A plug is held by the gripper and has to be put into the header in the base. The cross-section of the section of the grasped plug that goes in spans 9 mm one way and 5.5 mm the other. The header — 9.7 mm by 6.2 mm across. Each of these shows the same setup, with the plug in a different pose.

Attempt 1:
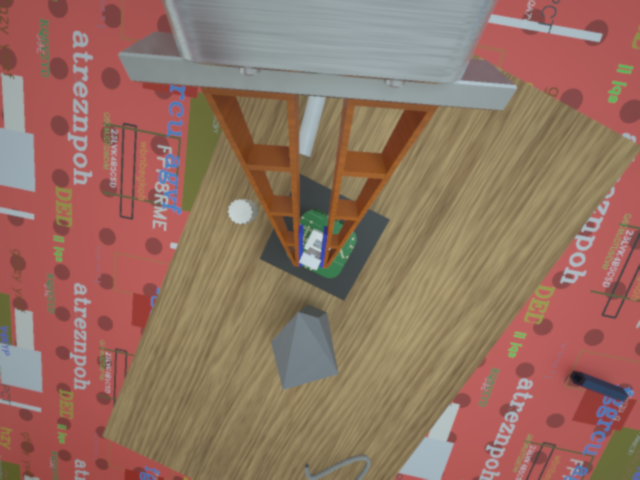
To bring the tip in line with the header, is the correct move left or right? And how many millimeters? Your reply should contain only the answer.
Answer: right, 1.7 mm

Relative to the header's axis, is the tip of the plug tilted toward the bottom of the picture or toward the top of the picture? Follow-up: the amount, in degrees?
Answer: down, 1.2°

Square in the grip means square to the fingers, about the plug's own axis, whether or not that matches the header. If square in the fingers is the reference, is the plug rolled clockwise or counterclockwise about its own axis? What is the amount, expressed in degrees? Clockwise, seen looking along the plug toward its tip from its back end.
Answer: clockwise, 20.6°

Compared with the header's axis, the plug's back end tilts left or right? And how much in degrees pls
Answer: left, 2.0°

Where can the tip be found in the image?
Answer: [314, 253]

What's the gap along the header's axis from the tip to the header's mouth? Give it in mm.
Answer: Hard to tell from nearly end-on: about 28 to 48 mm. A look from the side would help.

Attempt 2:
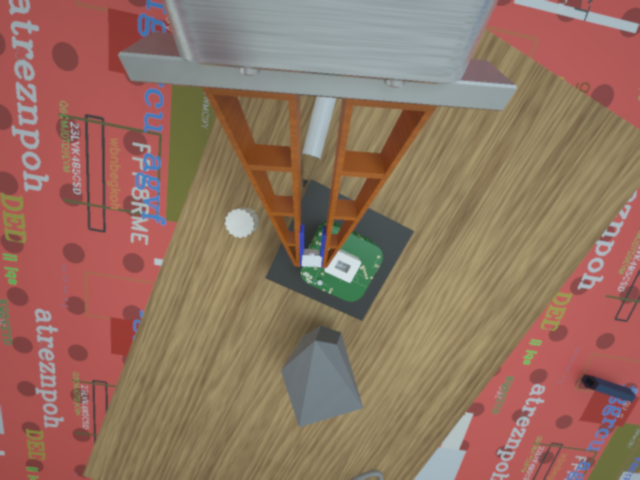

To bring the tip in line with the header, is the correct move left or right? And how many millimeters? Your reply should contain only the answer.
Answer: right, 18.9 mm

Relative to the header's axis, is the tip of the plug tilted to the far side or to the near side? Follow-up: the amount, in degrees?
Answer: far side, 4.0°

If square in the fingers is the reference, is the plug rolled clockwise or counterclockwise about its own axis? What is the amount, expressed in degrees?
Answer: counterclockwise, 0.1°

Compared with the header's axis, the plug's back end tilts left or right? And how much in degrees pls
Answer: right, 2.7°

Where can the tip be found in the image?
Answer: [311, 253]

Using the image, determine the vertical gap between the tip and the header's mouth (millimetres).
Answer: 1.5 mm

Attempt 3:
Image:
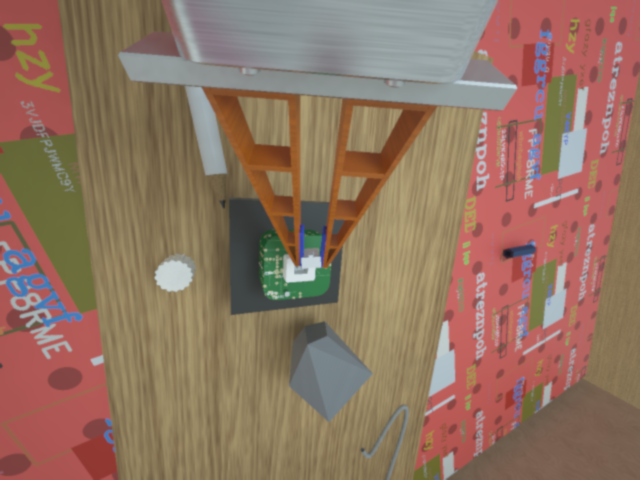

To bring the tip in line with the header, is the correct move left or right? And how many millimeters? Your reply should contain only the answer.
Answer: left, 6.2 mm

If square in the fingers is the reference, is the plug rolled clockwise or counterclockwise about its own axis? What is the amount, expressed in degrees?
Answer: counterclockwise, 7.8°

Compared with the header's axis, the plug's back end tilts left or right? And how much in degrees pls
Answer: left, 19.5°

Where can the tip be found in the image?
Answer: [311, 252]

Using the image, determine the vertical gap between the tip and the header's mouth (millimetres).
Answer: 3.7 mm

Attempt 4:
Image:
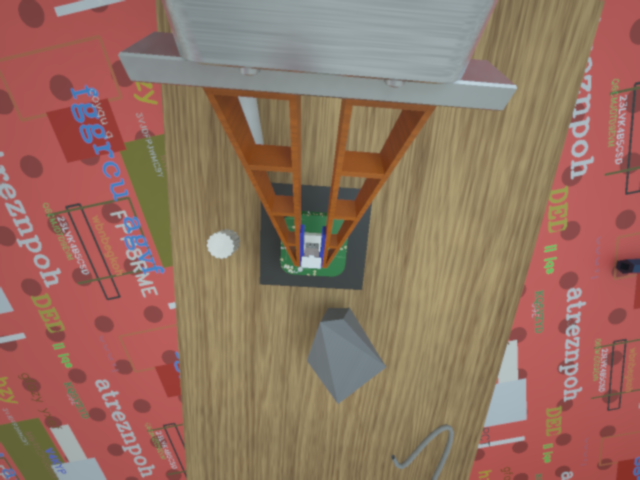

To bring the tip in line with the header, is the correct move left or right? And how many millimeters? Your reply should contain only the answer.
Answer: 0.0 mm

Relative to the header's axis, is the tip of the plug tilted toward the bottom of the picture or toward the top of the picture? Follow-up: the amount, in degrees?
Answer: 0.0°

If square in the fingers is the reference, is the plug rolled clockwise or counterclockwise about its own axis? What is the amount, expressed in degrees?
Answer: 0.0°

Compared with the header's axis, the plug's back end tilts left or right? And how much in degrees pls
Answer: 0.0°

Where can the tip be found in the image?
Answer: [311, 252]

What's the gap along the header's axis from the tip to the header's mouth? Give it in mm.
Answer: Hard to tell from nearly end-on: about 11 to 28 mm. A look from the side would help.

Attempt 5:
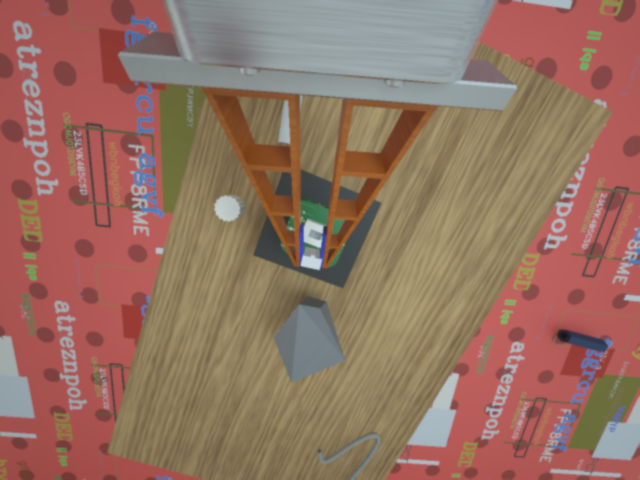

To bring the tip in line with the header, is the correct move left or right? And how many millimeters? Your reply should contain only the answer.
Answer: right, 2.2 mm

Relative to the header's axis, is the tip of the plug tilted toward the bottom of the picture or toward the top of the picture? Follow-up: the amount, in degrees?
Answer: 0.0°

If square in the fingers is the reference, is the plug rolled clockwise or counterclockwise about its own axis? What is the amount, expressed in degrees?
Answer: clockwise, 9.6°

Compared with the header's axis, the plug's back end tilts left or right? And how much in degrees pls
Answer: 0.0°

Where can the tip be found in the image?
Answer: [311, 252]

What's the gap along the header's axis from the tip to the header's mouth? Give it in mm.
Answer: Hard to tell from nearly end-on: about 27 to 45 mm. A look from the side would help.

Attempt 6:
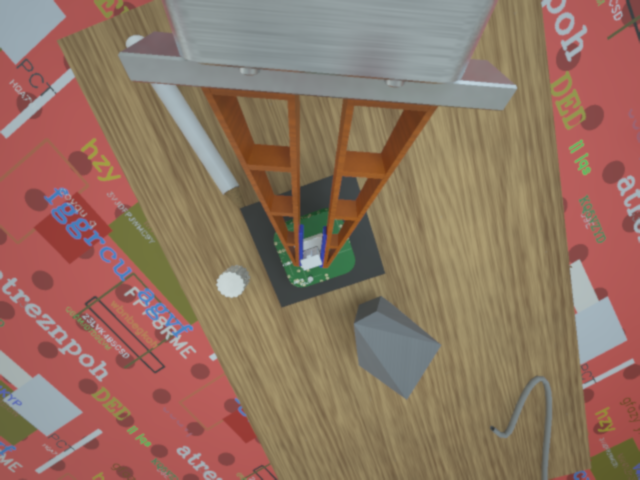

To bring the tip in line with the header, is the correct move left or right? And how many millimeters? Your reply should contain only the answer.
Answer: 0.0 mm

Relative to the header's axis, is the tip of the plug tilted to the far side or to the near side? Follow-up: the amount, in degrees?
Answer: far side, 0.4°

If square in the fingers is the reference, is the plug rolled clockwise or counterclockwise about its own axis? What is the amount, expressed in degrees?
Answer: counterclockwise, 23.0°

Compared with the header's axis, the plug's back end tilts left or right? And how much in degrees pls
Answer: left, 0.2°

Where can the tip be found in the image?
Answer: [312, 252]

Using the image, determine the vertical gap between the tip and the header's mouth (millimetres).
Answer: 0.2 mm

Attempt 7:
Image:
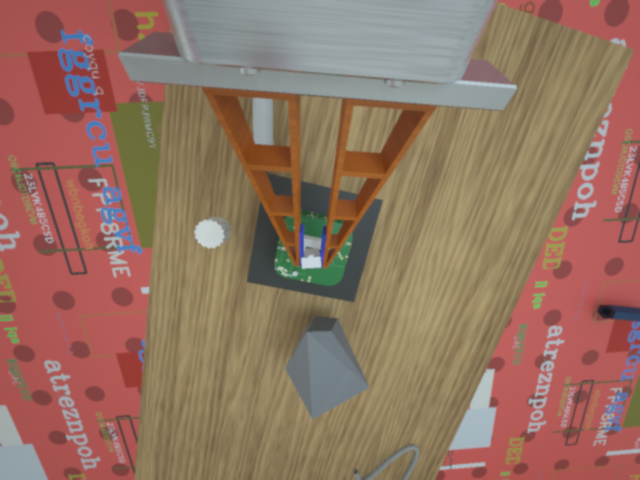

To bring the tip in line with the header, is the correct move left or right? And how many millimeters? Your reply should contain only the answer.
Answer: right, 0.2 mm

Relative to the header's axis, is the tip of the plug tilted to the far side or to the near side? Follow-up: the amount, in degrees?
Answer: far side, 0.9°

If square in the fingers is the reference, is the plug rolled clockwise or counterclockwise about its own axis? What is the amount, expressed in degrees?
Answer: counterclockwise, 7.1°

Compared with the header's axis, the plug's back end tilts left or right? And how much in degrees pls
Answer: left, 1.5°

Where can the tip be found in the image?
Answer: [311, 252]

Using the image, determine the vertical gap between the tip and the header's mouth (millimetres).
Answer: 0.3 mm

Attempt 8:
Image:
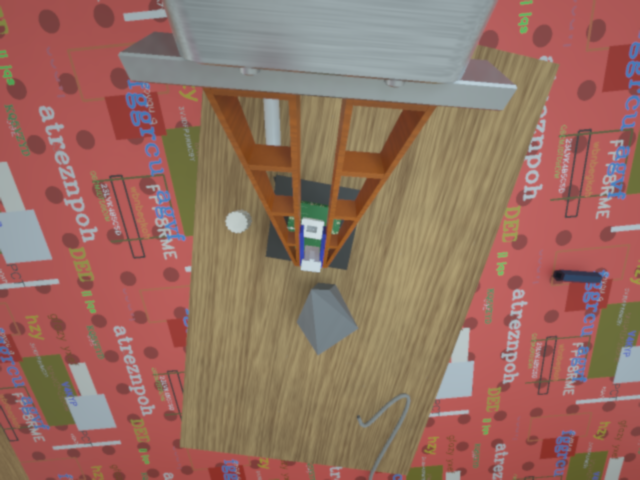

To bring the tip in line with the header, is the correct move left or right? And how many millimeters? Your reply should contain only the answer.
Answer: left, 1.4 mm

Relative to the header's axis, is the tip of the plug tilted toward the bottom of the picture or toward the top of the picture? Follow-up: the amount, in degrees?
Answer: up, 9.5°

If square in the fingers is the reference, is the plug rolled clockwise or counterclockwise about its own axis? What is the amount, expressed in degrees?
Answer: clockwise, 3.8°

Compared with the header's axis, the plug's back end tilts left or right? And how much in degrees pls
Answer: left, 0.6°

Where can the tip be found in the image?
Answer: [312, 250]

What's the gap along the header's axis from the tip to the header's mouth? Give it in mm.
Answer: Hard to tell from nearly end-on: about 63 to 85 mm. A look from the side would help.
